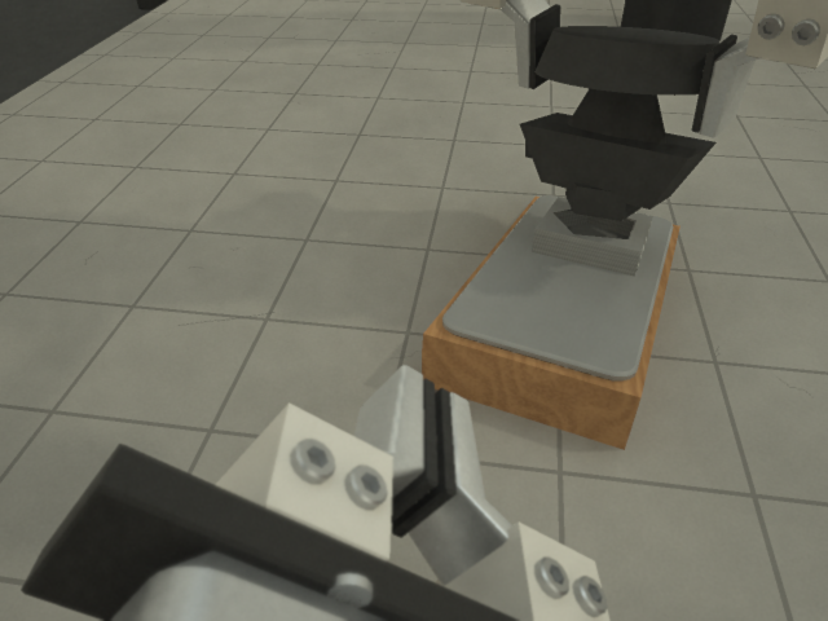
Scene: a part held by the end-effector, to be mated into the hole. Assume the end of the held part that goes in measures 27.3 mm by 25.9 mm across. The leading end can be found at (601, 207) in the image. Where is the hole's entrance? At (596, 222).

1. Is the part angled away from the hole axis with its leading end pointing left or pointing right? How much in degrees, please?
right, 1.8°
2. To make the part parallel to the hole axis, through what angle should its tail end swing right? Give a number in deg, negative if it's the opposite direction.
1.8
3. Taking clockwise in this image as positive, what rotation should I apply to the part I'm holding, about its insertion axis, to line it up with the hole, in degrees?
-15.0°
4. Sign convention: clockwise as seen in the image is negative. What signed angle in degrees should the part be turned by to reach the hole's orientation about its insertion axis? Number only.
15.0
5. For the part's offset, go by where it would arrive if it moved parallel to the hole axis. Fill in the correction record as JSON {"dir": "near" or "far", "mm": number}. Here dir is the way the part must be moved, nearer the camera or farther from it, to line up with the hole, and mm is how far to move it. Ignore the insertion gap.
{"dir": "near", "mm": 3}
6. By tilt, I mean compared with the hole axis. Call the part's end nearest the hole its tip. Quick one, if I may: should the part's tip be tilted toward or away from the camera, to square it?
Away
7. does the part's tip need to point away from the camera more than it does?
yes
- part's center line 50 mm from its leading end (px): (629, 56)
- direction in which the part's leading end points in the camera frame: [-0.04, 0.87, 0.49]
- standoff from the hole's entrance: 4 mm
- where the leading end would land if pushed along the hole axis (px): (598, 218)
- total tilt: 2.6°
